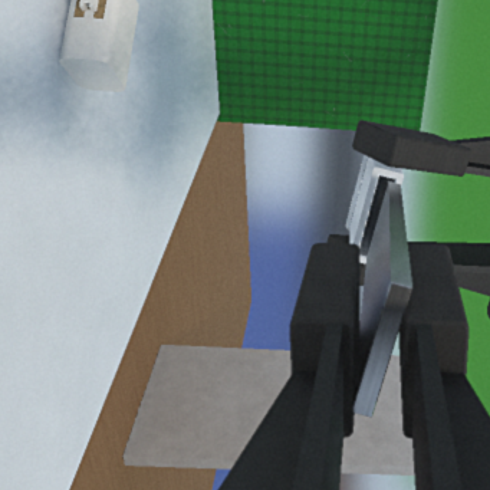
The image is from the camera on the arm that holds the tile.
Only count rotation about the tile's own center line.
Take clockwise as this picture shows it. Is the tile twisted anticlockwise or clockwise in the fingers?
Clockwise
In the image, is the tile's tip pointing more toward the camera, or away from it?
Away
